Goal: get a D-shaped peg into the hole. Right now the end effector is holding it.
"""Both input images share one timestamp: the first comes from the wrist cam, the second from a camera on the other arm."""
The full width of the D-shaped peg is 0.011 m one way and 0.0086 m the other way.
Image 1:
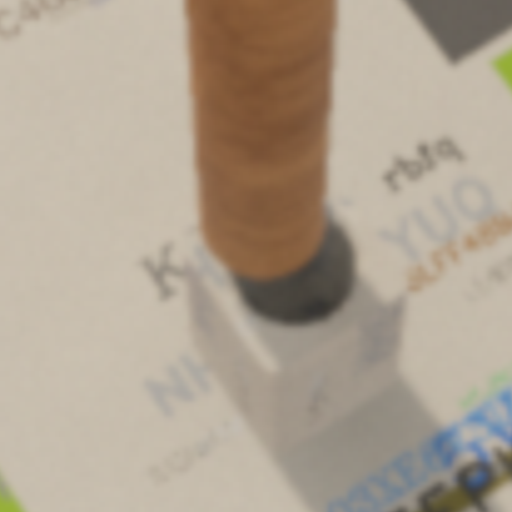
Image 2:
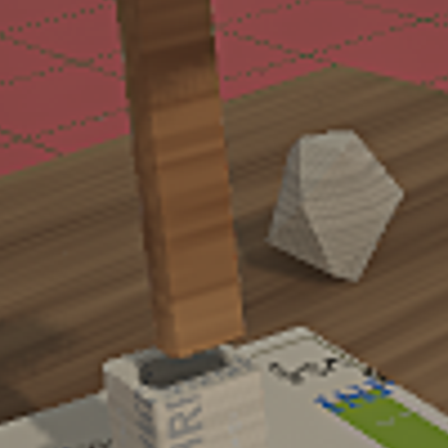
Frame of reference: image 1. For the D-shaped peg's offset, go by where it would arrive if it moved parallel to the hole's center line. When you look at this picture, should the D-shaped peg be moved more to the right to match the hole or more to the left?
right
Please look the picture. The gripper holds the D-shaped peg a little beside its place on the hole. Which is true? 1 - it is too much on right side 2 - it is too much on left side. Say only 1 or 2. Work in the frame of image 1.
2
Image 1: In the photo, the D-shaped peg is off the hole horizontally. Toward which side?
The left side
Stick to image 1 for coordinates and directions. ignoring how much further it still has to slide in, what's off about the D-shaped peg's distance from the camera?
it's too far
